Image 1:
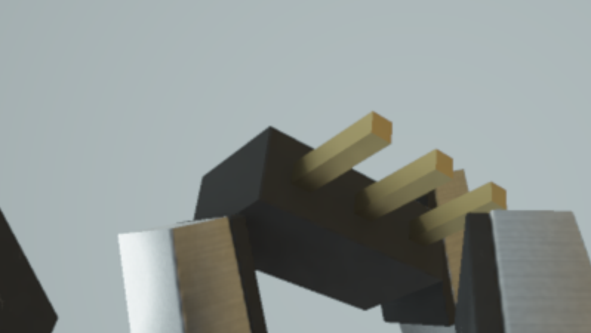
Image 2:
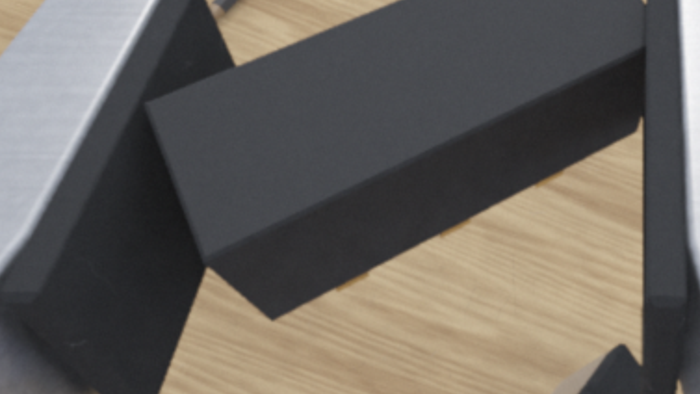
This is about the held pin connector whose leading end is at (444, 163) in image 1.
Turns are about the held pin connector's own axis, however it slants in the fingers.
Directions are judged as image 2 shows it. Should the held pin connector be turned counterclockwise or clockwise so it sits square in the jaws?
Clockwise
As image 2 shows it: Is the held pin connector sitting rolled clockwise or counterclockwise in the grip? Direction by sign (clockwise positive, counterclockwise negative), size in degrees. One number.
-31.4
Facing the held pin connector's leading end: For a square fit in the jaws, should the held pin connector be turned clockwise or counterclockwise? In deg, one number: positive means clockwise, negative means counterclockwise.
-31.4
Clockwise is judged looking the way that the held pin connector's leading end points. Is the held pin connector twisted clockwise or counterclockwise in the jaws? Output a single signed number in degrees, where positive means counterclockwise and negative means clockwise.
31.4
